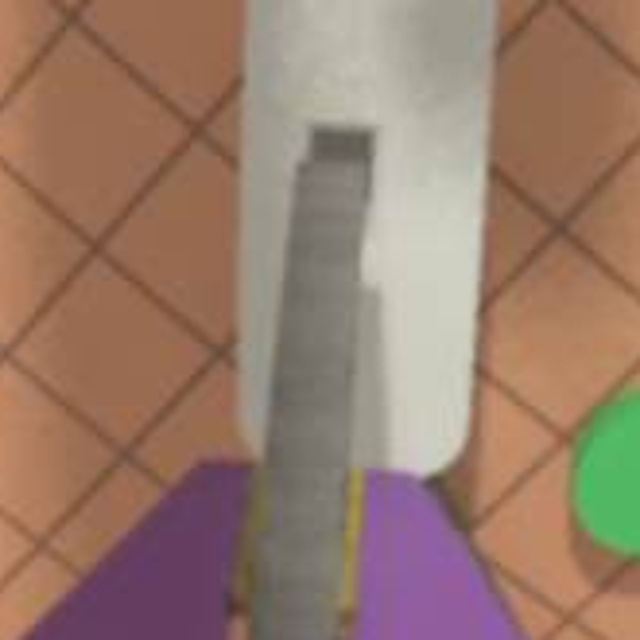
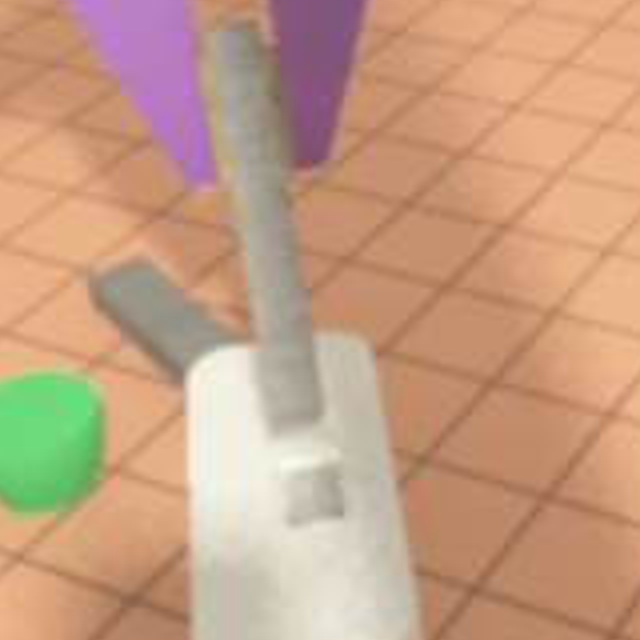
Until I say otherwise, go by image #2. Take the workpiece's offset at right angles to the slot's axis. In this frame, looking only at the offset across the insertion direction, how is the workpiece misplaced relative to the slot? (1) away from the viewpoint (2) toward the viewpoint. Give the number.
2
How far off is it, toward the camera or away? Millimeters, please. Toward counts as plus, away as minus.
+3.7 mm
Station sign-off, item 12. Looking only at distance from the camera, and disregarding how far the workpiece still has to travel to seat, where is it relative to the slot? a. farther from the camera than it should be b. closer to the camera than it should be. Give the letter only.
b
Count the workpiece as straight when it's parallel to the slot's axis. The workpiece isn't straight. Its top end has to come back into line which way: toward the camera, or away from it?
toward
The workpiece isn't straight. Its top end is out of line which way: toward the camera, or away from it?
away
